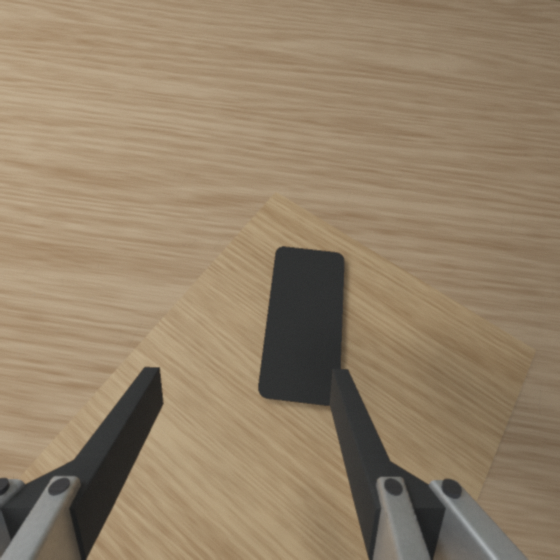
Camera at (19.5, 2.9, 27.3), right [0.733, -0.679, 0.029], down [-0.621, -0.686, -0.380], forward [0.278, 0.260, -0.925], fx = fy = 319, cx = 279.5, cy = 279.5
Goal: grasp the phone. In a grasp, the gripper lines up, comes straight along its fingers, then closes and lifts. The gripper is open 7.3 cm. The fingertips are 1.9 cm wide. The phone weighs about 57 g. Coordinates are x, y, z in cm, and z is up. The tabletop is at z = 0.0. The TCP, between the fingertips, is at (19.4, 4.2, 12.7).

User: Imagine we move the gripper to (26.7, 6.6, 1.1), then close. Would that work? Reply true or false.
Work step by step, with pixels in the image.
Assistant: Open fingertips: (260, 313) and (346, 314)
Their height above the table: 1.1 cm
Way in: clear.
The fingers overlap it by 0.4 cm from their tips.
Width at the pads: 6.5 cm
Once gripped, the pads press on it about 10° from head-on.
Weight: about 57 g
Center of mass: (304, 319)
The pads can hold that.
Answer: true
